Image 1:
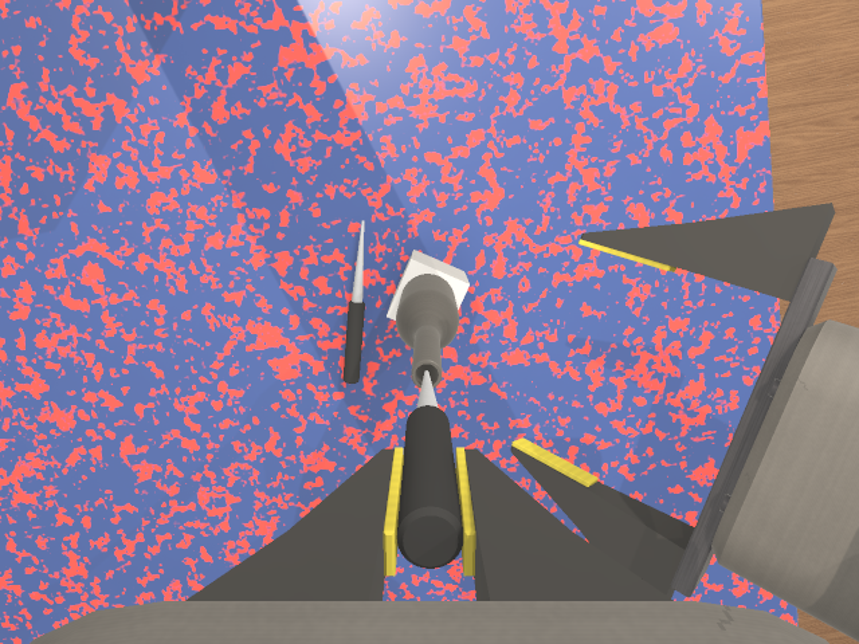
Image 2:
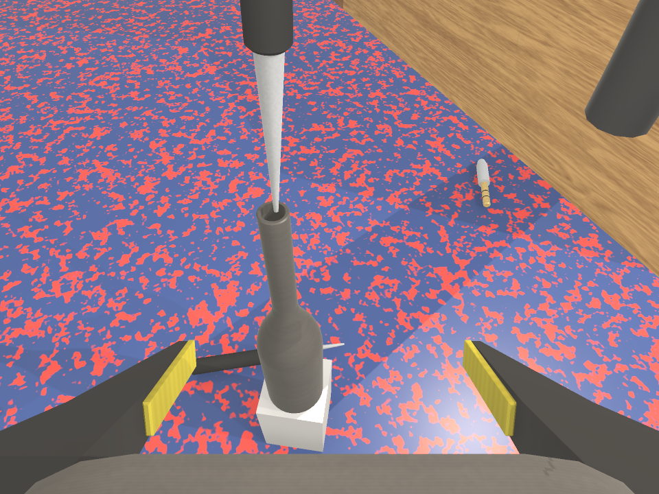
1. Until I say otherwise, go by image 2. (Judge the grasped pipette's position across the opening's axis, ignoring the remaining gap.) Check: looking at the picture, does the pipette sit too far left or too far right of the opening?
Too far right

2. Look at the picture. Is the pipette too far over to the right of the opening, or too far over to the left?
right

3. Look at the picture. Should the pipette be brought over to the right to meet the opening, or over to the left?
left

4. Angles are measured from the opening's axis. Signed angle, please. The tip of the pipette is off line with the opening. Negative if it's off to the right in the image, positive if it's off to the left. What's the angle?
3°
